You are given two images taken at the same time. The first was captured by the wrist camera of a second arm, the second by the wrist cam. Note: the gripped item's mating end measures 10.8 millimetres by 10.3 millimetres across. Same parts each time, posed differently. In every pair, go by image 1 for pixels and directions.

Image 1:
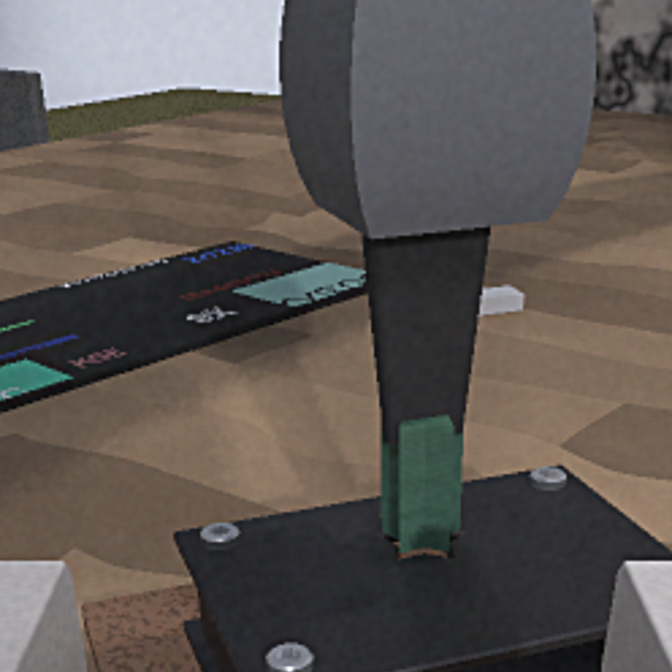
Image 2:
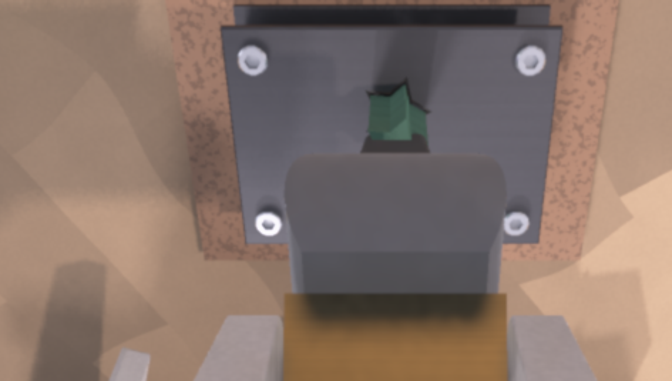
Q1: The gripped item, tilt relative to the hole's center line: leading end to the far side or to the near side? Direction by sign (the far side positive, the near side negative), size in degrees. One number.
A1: 0.0
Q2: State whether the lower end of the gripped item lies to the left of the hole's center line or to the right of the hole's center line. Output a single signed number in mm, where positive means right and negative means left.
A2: 0
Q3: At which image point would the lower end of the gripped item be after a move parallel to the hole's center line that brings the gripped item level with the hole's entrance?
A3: (421, 539)

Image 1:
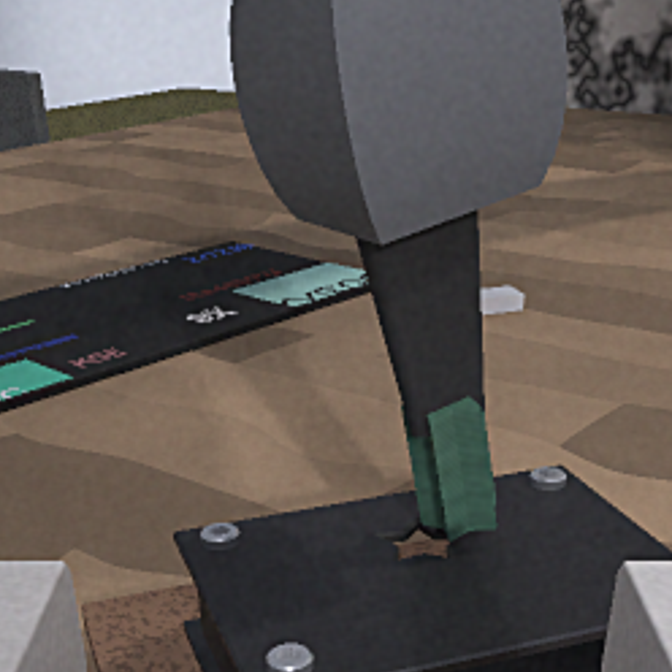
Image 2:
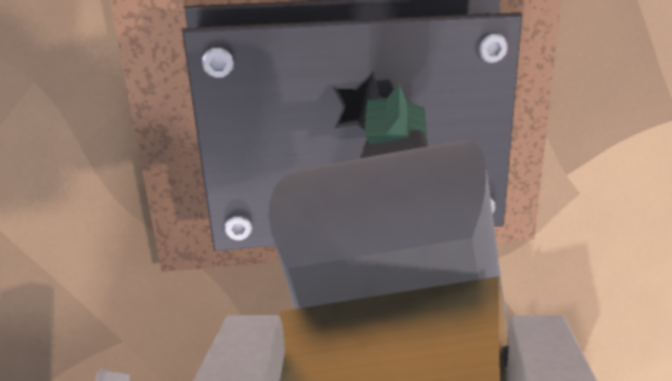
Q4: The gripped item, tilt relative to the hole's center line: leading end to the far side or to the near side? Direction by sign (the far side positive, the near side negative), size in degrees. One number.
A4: 3.6
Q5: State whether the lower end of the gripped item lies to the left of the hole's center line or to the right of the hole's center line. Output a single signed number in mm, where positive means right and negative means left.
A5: 6
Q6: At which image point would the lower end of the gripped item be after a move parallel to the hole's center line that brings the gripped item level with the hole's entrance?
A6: (462, 534)

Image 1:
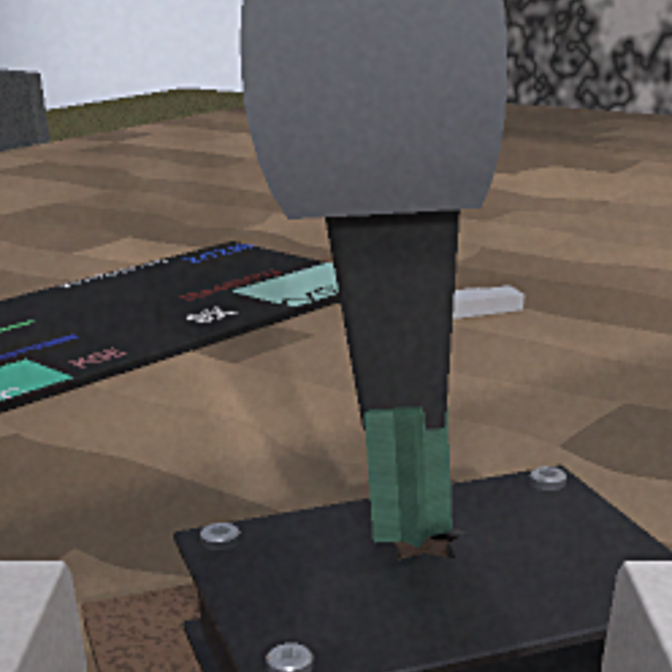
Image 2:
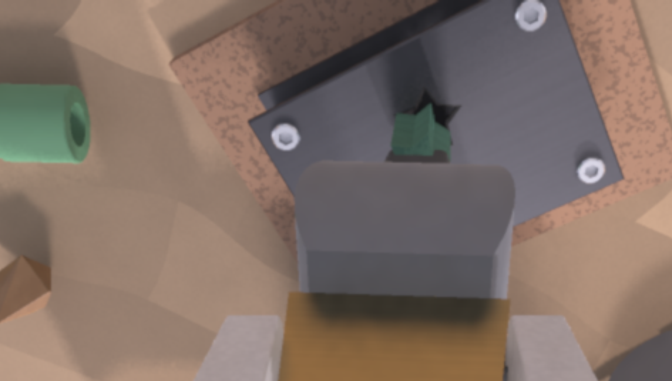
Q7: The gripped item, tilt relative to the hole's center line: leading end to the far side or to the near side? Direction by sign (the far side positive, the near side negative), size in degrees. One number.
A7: -2.7
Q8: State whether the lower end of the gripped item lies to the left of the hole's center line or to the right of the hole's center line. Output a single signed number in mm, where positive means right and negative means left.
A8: -2
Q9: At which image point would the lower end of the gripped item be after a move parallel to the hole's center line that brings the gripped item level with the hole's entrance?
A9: (409, 543)

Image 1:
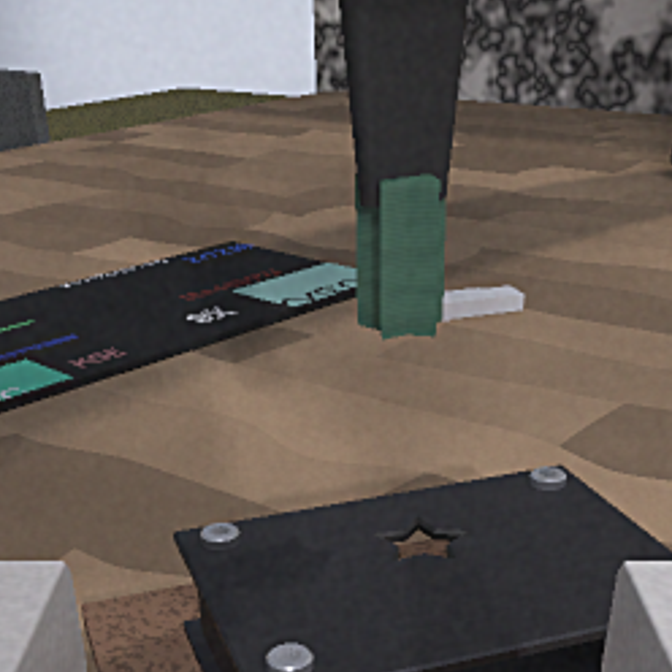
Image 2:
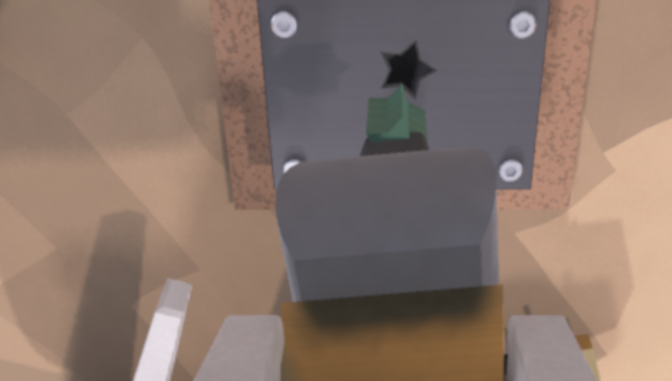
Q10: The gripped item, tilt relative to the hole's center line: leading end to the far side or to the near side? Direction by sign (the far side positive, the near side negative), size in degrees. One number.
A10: 0.0
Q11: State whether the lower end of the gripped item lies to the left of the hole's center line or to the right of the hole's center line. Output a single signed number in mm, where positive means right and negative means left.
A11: -3
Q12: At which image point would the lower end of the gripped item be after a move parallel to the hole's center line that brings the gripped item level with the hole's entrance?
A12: (401, 538)

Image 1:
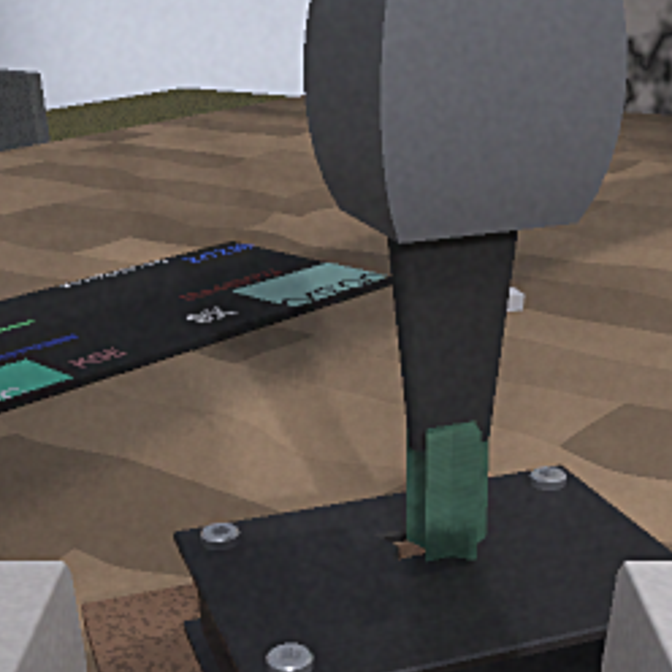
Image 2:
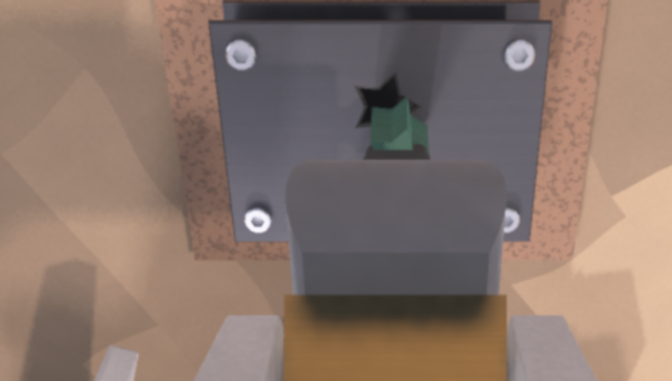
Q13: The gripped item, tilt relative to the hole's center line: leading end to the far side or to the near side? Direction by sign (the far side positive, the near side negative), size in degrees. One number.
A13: -0.5
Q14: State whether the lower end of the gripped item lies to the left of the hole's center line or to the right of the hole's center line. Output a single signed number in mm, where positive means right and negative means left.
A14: 3
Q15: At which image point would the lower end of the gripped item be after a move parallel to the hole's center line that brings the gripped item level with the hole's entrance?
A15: (447, 547)
